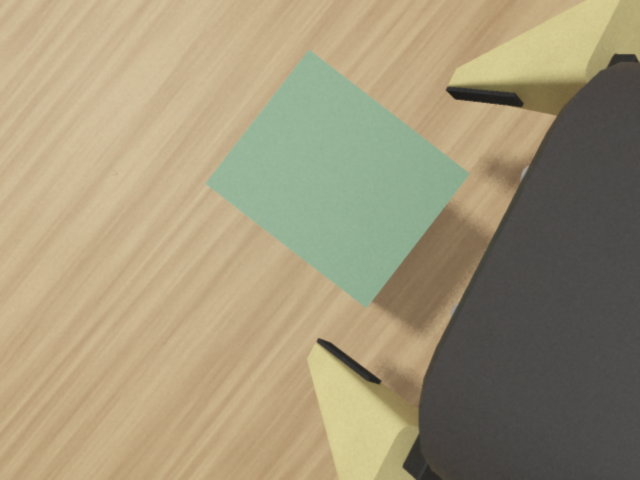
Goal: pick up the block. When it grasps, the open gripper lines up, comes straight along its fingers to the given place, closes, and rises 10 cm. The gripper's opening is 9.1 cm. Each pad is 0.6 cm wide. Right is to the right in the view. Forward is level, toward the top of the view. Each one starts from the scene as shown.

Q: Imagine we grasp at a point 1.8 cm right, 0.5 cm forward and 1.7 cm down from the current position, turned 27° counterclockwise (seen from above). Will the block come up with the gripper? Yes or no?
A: No

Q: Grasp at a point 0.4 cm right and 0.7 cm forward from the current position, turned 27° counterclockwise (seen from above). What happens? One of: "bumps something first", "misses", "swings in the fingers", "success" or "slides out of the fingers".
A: slides out of the fingers

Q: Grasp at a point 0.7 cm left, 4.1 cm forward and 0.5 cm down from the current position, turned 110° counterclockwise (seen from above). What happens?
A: It slips out as the fingers close.
